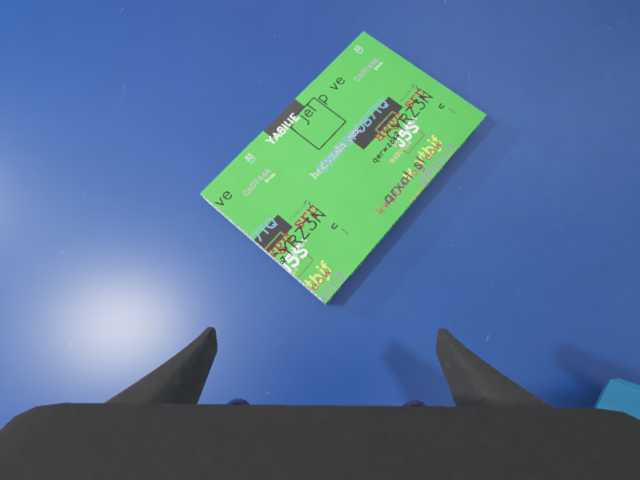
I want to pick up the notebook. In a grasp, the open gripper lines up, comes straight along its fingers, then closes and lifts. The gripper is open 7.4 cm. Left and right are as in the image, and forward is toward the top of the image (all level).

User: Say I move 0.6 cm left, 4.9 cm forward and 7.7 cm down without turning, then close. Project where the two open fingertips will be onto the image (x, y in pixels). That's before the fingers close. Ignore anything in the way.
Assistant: (251, 250) and (380, 250)

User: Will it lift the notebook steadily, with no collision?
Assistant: No
